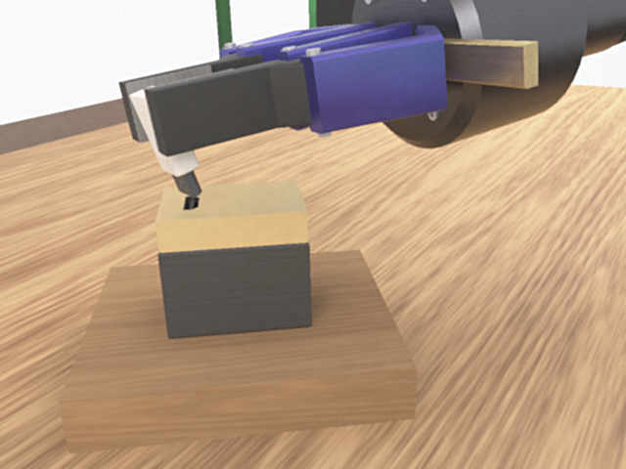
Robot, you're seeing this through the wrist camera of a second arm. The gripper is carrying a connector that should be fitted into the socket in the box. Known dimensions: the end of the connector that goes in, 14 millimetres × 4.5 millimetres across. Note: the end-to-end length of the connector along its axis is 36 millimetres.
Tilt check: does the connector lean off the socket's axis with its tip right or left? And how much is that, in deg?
Right, 17°
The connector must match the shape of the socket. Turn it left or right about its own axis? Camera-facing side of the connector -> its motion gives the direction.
Left
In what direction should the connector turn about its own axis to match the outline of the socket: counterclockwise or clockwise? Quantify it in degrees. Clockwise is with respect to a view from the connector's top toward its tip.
Clockwise, 24°
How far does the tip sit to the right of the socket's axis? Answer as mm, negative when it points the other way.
0.4
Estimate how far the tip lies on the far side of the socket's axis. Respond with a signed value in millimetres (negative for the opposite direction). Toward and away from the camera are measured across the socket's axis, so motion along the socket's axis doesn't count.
-3.1
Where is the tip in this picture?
(191, 192)
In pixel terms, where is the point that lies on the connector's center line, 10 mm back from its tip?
(180, 165)
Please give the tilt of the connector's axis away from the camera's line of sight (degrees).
73°
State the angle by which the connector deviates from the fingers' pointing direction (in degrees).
100°
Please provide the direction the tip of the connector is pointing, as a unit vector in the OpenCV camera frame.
[0.31, 0.86, 0.41]
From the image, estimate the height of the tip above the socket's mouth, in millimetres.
4.9 mm
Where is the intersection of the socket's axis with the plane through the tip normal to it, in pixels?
(190, 189)
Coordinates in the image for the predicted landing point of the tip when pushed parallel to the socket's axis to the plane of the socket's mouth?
(193, 205)
